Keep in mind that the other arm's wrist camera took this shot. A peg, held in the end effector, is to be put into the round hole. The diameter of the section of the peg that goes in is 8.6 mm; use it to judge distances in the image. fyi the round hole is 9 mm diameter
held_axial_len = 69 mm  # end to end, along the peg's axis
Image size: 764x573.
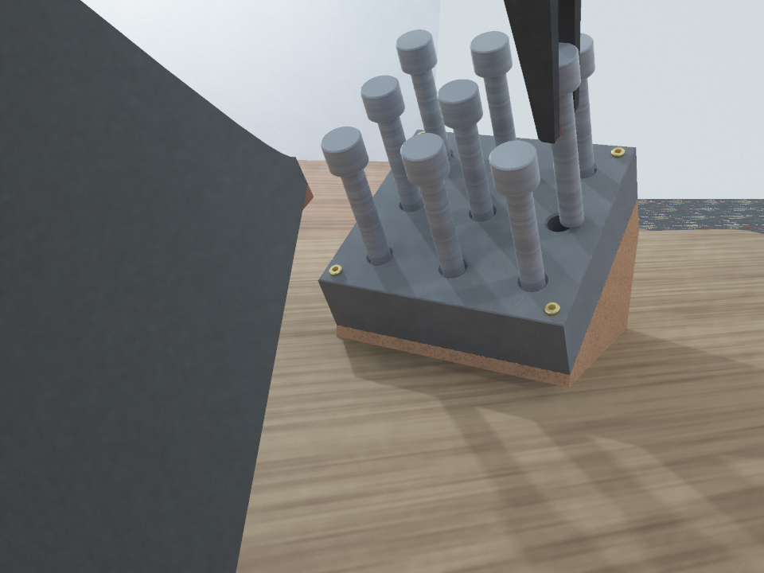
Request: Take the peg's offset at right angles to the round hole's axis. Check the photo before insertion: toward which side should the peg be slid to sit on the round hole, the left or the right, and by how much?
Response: The left, 5 mm

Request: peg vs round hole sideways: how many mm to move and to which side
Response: 5 mm, left

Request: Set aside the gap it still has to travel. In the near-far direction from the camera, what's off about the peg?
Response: It's too near the camera.

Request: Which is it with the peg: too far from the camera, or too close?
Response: Too close to the camera, 2 mm.
